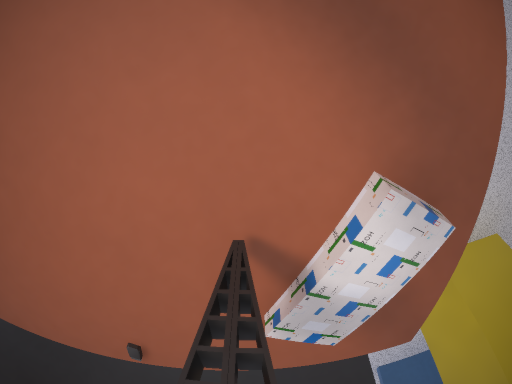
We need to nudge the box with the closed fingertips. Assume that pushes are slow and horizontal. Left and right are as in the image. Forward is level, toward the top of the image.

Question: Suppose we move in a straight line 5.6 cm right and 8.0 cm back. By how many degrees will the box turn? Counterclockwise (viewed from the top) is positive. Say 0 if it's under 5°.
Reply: 16
